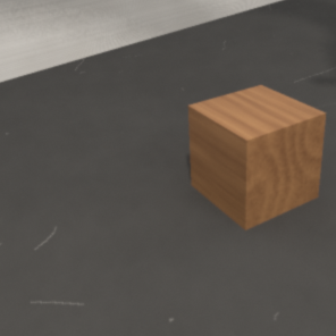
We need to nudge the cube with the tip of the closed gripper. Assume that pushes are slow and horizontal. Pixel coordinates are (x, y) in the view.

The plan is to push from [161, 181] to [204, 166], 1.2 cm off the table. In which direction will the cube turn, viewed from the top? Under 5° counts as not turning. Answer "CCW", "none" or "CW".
CW
